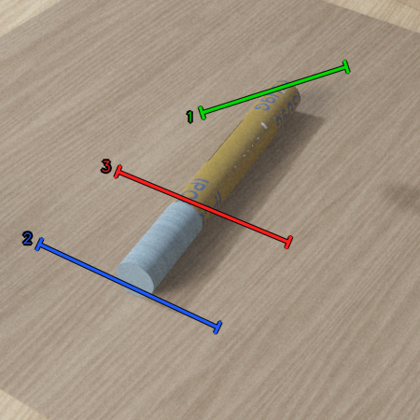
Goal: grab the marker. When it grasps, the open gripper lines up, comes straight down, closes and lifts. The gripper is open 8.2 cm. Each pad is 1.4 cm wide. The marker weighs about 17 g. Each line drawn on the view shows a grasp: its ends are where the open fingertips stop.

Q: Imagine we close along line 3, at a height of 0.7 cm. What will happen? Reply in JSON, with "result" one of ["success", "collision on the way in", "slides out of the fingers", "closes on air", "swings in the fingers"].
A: {"result": "success"}
